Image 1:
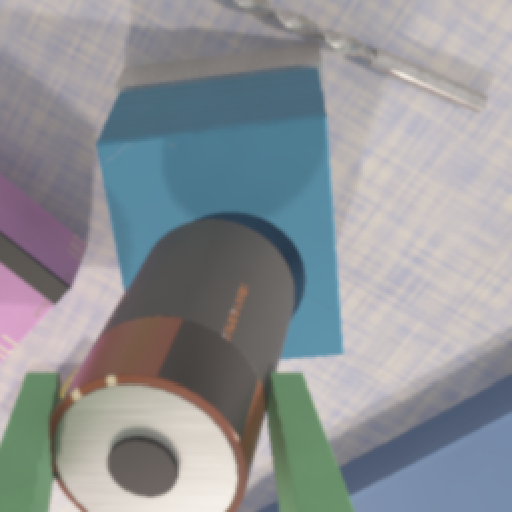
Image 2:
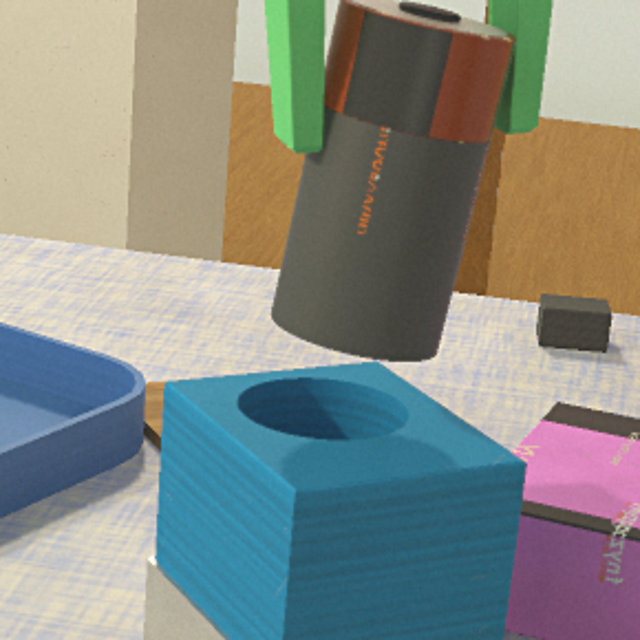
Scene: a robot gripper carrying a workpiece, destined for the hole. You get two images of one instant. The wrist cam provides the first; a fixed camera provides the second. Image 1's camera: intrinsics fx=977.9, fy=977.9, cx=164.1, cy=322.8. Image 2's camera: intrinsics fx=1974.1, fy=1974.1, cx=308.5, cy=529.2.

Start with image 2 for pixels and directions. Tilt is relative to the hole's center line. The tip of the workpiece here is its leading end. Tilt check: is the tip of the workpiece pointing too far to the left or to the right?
left
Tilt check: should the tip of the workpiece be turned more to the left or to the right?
right
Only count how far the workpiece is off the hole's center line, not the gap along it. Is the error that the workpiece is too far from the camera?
No
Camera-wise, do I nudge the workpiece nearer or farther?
farther
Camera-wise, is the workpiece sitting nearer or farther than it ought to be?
nearer
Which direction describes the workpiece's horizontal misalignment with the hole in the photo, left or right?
Right
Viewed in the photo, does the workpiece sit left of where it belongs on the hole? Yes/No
No
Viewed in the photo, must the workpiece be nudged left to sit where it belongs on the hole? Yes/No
Yes
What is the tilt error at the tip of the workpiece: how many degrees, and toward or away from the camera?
3.6° toward the camera
